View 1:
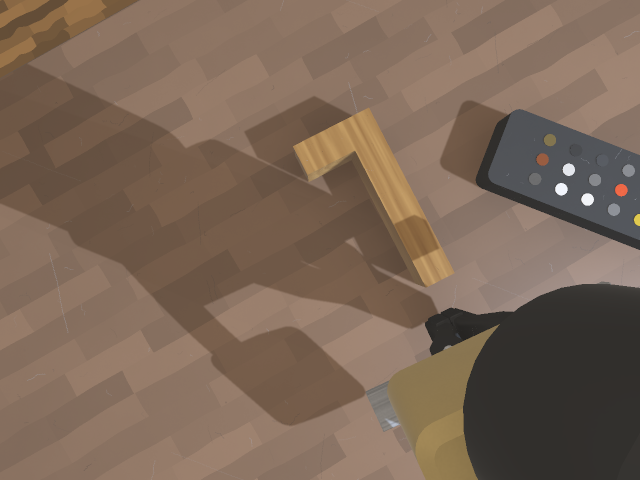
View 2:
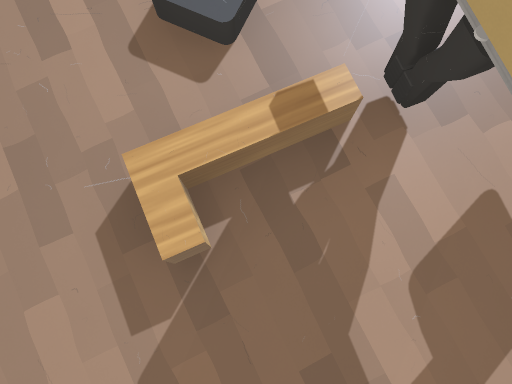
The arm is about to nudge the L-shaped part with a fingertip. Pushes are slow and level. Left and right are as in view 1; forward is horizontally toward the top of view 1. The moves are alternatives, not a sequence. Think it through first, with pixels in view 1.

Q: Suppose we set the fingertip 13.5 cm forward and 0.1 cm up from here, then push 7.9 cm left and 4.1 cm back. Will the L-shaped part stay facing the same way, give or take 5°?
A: Center of mass: [377, 189]
Path: [444, 95] to [309, 164]
Looking along the push, its line passes 3.1 cm right of the center of mass.
Pushing on the right turns it counterclockwise.
Answer: No

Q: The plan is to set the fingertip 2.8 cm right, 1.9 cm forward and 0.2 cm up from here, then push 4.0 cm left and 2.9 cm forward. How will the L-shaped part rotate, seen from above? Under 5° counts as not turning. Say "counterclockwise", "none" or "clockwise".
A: Center of mass: [377, 189]
Path: [494, 292] to [425, 242]
Looking along the push, its line passes 0.9 cm left of the center of mass.
Pushing on the left turns it clockwise.
Answer: clockwise
